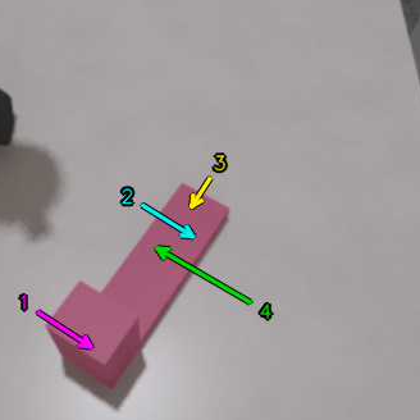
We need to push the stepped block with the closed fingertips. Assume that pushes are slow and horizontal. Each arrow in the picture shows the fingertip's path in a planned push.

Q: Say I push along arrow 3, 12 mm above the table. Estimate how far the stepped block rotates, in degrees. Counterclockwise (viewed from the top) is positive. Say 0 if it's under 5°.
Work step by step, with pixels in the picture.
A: The push goes from (209, 178) to (191, 206).
In the picture, it goes mostly down.
The center of mass is at (127, 301). Projected to the push's height, it's at (128, 306).
The push's line passes through the center of mass.
Pushing down, through the center of mass, slides it with almost no turn.
Answer: 0
